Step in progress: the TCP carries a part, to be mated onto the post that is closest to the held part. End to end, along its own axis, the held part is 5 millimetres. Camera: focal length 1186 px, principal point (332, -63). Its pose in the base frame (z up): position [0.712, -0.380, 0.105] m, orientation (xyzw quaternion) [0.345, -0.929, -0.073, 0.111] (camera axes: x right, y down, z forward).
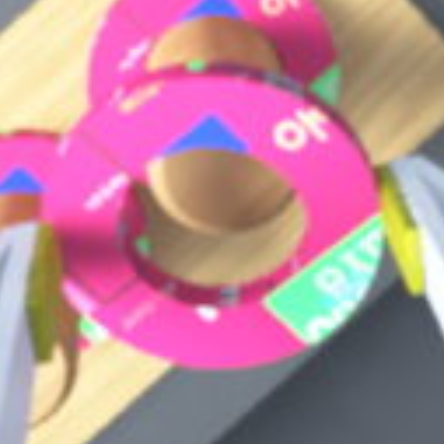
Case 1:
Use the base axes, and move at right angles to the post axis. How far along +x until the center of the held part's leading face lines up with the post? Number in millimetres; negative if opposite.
-2
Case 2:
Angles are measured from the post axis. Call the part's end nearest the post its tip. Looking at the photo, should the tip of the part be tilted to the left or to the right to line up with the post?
To the left.
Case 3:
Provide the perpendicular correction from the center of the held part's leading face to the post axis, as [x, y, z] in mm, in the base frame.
[-2.2, -2.0, 0.0]
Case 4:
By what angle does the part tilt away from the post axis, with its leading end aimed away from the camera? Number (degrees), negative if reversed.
-7
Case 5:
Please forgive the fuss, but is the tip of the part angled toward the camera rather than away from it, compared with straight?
Yes
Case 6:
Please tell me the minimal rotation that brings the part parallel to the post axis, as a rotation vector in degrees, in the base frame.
[12, -1, 0]
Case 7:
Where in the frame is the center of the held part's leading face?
(215, 207)
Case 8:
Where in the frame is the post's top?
(230, 165)
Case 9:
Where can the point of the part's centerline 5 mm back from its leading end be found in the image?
(212, 228)
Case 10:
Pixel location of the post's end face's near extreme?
(219, 102)
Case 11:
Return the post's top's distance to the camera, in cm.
18.0 cm
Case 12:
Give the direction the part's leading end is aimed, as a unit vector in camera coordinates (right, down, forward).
[0.00, -0.35, 0.94]
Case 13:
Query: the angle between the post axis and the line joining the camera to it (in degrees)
23
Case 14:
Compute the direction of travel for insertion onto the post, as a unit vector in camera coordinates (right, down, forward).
[-0.16, -0.21, 0.96]
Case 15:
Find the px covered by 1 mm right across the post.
6.8
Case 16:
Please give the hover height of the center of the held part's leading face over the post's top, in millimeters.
14
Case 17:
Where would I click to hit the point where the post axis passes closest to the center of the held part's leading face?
(237, 206)
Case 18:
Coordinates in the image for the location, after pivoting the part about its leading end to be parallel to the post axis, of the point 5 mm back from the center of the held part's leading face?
(218, 224)
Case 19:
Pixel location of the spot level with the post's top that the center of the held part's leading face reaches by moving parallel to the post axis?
(209, 167)
